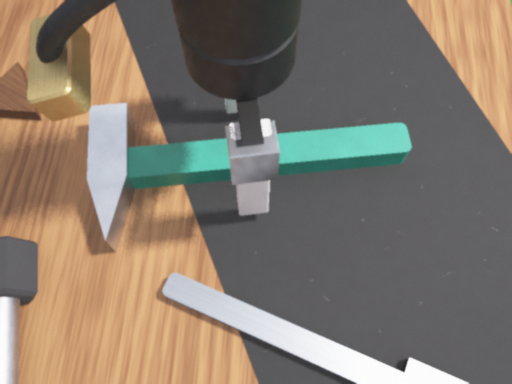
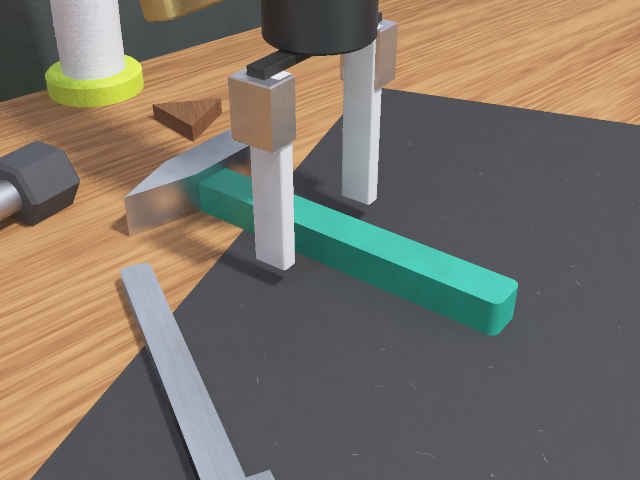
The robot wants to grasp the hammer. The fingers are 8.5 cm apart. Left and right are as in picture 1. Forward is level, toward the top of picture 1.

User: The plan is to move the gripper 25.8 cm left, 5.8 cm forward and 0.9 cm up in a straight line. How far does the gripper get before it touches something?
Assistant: About 8.8 cm
